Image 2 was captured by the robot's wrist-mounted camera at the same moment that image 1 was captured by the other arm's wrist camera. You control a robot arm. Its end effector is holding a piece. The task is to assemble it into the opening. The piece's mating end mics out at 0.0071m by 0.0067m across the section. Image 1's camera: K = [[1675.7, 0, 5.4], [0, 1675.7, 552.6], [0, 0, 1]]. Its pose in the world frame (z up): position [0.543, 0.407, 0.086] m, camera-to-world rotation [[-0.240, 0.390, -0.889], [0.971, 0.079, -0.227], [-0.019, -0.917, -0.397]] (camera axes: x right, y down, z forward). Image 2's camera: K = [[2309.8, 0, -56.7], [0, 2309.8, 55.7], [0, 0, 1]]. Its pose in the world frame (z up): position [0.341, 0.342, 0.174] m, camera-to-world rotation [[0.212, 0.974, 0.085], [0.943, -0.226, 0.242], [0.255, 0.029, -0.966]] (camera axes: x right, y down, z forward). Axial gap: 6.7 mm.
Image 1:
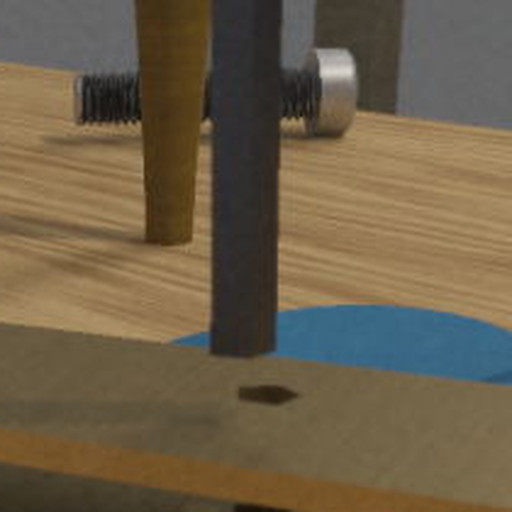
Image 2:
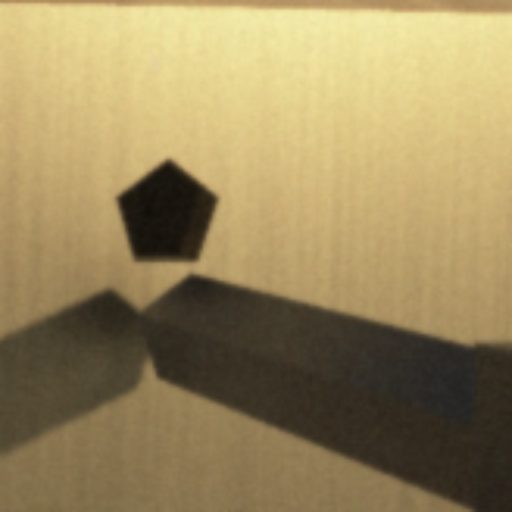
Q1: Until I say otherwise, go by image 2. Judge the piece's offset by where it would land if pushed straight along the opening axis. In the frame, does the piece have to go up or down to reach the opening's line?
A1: It has to go up in the frame.

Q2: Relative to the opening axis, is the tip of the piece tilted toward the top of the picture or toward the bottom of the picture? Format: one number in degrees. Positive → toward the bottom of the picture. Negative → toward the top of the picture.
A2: 1

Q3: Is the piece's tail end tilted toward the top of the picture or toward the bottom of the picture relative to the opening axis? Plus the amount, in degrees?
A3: up, 1 degree

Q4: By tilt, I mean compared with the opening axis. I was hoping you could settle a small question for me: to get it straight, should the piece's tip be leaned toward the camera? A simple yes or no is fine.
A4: Yes

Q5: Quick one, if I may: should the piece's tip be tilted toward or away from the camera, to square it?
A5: Toward
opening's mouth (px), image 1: [266, 394]
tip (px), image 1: [240, 350]
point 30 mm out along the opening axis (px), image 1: [279, 113]
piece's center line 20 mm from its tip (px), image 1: [242, 155]
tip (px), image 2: [189, 330]
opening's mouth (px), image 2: [167, 215]
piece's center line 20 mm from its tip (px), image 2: [304, 369]
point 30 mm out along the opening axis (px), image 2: [359, 267]
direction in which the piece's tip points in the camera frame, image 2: [-0.21, 0.01, 0.98]
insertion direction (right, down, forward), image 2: [-0.26, -0.03, 0.97]
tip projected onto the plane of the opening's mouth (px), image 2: [154, 316]
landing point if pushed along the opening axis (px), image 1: [238, 411]
